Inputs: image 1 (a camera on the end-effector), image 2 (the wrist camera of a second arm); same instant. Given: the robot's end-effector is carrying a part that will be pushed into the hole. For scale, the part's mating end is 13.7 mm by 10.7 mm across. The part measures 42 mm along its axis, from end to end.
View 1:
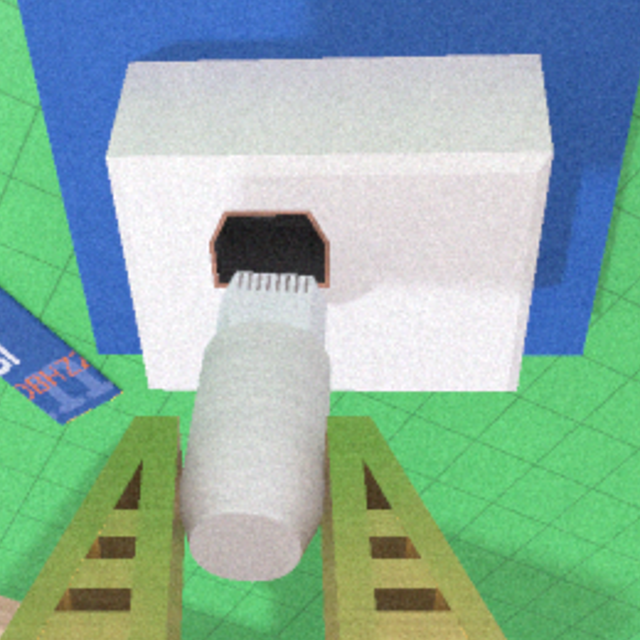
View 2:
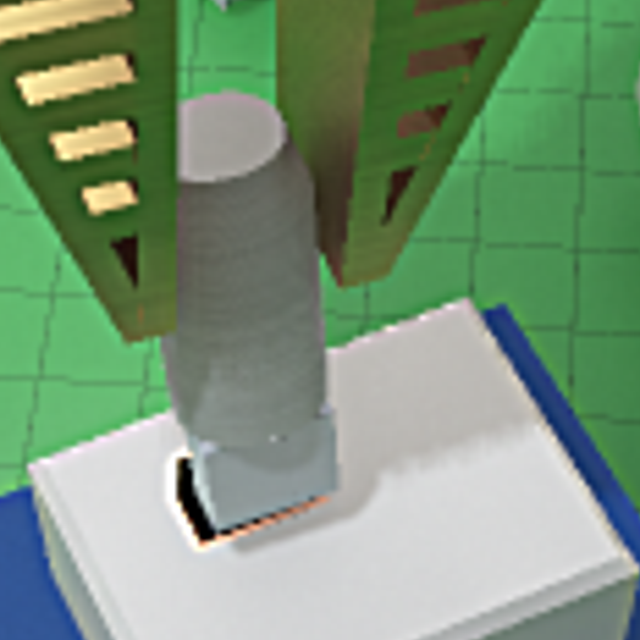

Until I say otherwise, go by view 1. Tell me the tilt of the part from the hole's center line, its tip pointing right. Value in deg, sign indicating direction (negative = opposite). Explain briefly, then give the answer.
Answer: Tip at (273, 307)
30 mm back along its center line: (254, 468)
If it were straight, that would be at (257, 486)
The difference has a component of 4.9 px left
At about 8.86 px/mm, that's 4.9 / 8.86 = 0.6 mm
Its rear end leans asin(0.6 / 30) = 1° that way, so its tip points right
Answer: +1
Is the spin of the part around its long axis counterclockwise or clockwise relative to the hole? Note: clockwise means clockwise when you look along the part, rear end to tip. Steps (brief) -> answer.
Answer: Across its tip, its midline runs from (221, 304) to (326, 310)
Matched to the hole, that would run from (221, 307) to (326, 307)
So it's rolled about 4° clockwise
Answer: clockwise
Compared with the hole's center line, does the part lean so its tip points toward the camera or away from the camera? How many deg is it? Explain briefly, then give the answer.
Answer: If it were straight, the part would be seen about 42° from end-on
It's seen about 37° from end-on
Its rear end leans 42 - 37 = 5° toward the camera, so its tip points away from the camera
Answer: 5° away
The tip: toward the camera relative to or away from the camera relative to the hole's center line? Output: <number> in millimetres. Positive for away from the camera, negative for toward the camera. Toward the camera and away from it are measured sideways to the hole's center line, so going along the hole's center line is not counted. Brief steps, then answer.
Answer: View 1: tip at (273, 307), hole at (269, 250)
View 2: tip at (260, 476), hole at (239, 482)
Let g be the gap along the axis, d the offset away from view 1's camera, and s the offset to the right in view 1
s ≈ 1.3 mm
In view 1 it looks 7.2 mm out along the axis: 0.64 g + 0.77 d = 7.2
In view 2 it looks 0.4 mm out along the axis: 0.6 g - 0.78 d + 0.19 s = 0.4
Solving: g = 6.0 mm, d = 4.4 mm
Answer: +4.4
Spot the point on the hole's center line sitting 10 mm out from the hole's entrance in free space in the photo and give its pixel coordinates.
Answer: (264, 302)
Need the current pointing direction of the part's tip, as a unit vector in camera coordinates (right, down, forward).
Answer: [0.08, -0.72, 0.69]
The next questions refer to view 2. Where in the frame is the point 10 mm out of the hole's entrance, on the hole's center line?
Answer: (234, 422)
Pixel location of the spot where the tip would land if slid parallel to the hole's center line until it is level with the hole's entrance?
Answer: (262, 511)
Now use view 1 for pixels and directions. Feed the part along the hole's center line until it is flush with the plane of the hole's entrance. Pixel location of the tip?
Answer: (276, 276)
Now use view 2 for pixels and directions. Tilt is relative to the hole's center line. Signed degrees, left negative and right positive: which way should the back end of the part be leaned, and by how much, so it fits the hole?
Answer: +2°
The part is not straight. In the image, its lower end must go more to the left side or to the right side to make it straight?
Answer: left
